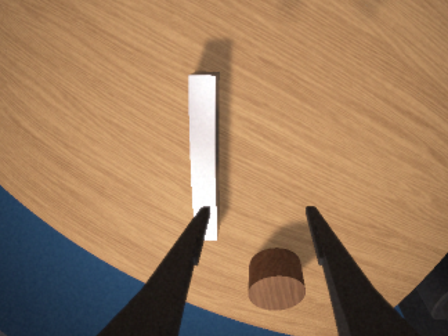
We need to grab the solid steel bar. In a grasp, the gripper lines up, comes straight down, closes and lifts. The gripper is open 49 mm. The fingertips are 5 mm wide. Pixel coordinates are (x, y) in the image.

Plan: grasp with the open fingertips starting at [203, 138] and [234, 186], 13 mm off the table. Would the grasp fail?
Yes.
